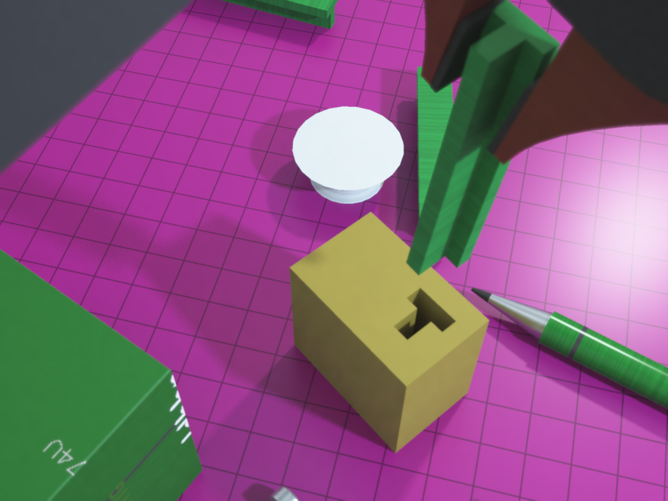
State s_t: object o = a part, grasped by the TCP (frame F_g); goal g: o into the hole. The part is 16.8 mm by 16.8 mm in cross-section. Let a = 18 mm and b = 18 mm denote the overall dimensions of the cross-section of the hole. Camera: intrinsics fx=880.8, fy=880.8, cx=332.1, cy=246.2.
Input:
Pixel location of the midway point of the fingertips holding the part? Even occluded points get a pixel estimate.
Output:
[478, 109]

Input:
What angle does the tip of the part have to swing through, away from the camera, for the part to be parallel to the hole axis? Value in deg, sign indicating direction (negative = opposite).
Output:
-4

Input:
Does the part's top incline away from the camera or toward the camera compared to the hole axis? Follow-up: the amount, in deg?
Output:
Toward, 4 deg

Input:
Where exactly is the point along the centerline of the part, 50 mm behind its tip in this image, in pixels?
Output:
[463, 161]

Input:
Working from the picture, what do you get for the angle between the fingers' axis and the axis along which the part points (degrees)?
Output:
8 deg

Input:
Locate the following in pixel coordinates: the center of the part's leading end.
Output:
[431, 254]

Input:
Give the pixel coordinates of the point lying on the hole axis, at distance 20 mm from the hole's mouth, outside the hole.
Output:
[424, 287]

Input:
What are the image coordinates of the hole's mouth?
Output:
[419, 318]

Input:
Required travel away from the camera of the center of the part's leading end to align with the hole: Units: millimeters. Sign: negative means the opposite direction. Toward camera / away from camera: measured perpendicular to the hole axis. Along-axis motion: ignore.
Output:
-0.6

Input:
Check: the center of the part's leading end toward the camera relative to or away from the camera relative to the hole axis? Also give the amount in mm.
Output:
Away, 0.6 mm

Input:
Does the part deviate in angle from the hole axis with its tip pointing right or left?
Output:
Left

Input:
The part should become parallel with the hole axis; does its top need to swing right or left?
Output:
Left

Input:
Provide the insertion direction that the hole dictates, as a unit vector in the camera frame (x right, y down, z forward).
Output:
[-0.01, 0.57, 0.82]

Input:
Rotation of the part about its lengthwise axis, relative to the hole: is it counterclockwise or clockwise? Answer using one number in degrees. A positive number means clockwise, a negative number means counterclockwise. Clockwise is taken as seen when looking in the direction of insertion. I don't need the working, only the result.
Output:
0

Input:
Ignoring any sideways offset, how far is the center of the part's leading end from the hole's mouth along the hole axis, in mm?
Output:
38.6 mm

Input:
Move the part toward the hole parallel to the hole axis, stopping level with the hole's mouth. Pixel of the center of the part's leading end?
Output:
[421, 317]

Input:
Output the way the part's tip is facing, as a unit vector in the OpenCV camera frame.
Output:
[-0.07, 0.50, 0.86]
